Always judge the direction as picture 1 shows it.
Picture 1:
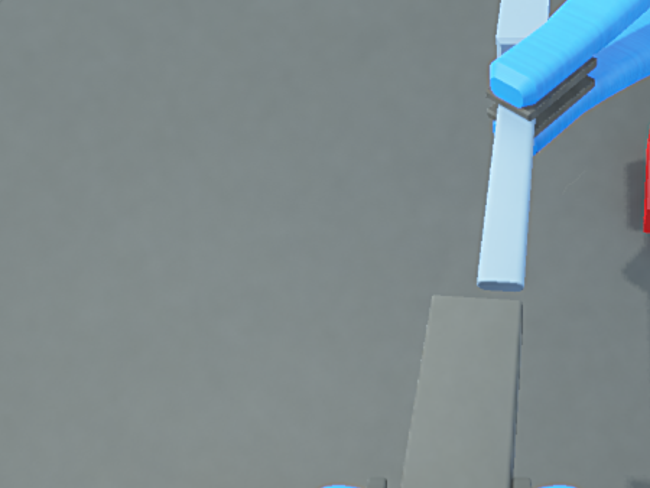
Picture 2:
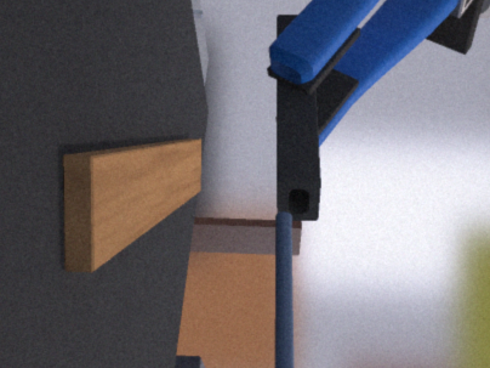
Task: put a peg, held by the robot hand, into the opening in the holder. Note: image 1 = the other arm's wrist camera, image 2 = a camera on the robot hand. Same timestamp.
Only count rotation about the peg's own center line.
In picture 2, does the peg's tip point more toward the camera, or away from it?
away
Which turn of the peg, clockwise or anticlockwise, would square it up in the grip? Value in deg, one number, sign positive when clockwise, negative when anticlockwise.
0.0
